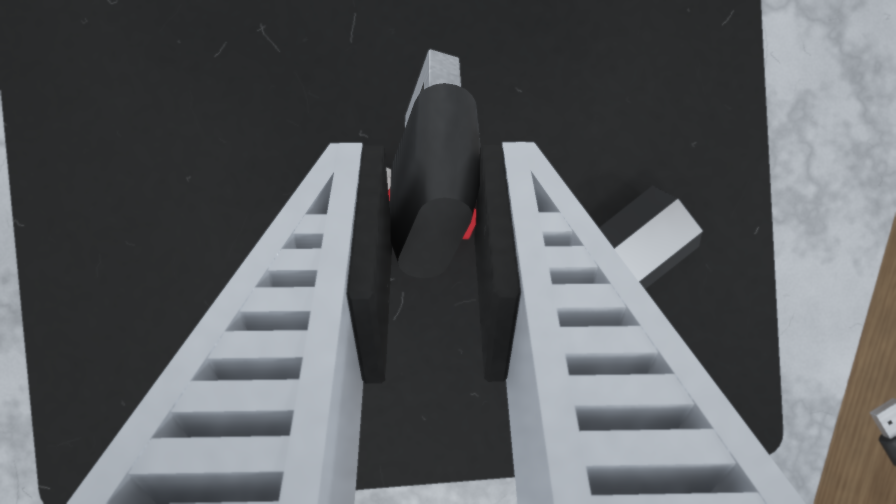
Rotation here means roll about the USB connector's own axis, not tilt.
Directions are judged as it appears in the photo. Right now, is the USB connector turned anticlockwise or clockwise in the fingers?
clockwise
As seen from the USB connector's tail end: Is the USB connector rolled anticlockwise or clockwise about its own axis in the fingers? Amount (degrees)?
clockwise, 18.5°
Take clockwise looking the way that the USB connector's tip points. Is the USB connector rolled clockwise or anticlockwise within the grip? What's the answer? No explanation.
clockwise
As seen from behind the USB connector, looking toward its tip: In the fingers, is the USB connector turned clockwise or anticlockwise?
clockwise
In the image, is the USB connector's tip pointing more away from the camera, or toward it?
away
